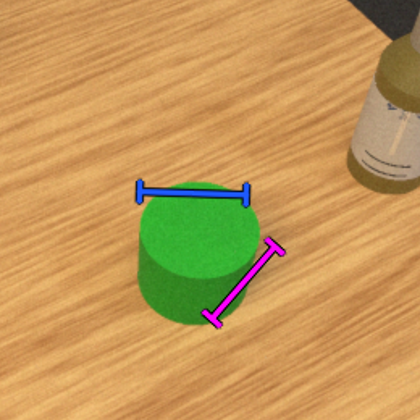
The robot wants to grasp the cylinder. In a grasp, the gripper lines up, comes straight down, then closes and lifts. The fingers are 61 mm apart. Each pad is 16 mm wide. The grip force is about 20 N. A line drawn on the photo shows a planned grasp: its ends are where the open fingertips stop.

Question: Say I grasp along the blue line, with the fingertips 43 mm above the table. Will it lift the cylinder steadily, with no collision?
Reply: No.
